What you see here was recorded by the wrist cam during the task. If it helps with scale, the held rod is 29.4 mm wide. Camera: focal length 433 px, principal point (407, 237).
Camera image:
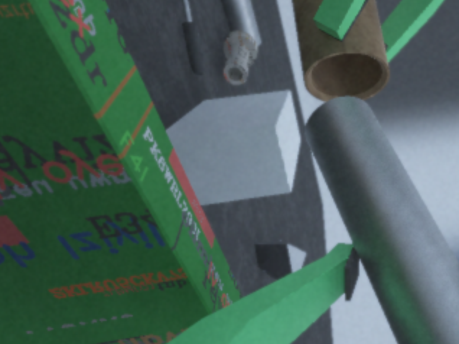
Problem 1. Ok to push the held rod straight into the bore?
No. Swing the held rod's back end 13 deg to the left and 16 deg away from the viewer, pivoting on its tip. Move the held rod 6.7 mm to the right and 10.2 mm away from the viewer. Then guide it straight in.
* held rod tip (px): (339, 126)
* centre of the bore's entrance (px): (347, 80)
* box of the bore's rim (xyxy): [311, 56, 382, 100]
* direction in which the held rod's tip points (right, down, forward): [-0.41, -0.79, 0.46]
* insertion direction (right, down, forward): [-0.18, -0.96, 0.23]
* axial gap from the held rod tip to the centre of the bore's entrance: 27.7 mm
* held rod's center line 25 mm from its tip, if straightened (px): (348, 182)
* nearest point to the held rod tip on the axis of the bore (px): (357, 135)
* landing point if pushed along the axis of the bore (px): (329, 67)
